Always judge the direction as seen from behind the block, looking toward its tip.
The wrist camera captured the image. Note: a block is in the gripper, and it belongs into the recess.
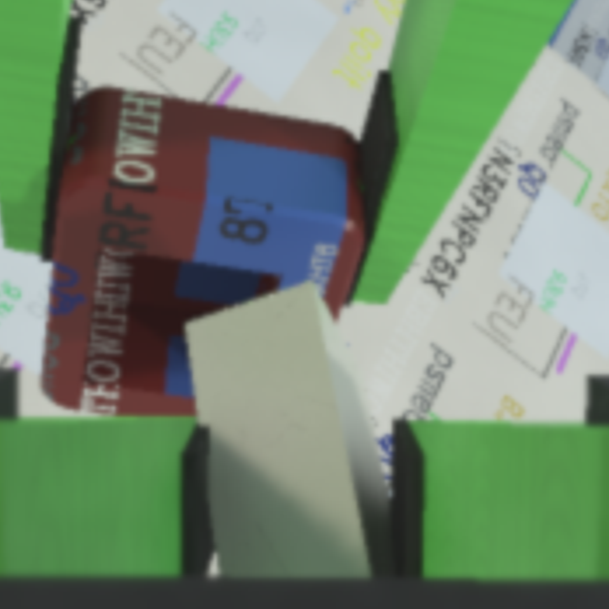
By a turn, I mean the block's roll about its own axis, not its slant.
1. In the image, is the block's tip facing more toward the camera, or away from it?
Away

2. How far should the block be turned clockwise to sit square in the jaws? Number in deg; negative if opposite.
+20

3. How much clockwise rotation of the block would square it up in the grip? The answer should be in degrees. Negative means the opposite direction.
+20
